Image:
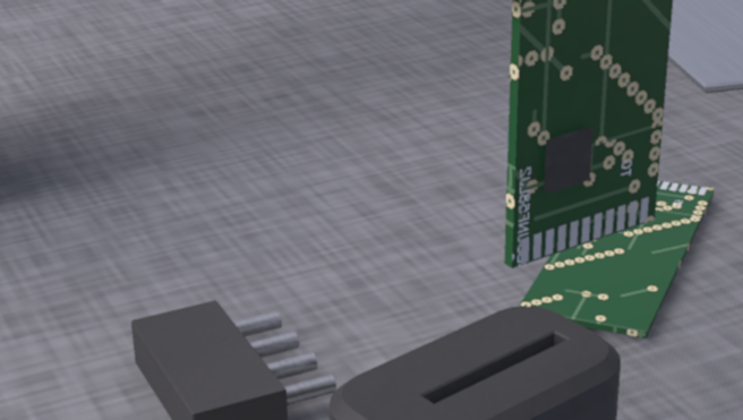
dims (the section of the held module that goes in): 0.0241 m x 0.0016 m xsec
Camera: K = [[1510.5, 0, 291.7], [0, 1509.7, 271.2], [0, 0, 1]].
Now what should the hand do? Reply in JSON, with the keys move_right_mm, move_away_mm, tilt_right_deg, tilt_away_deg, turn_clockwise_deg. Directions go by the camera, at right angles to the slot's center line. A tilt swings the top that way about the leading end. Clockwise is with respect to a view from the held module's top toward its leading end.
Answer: {"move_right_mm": -10.5, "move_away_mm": -3.4, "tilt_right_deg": 0, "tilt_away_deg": 0, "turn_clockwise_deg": -7}
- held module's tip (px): [581, 242]
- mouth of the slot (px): [496, 365]
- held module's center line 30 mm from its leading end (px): [593, 25]
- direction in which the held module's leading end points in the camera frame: [0.04, 0.88, 0.48]
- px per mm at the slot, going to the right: 7.4
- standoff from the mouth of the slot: 17.8 mm
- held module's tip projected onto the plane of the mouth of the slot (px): [574, 356]
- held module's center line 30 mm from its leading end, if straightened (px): [593, 25]
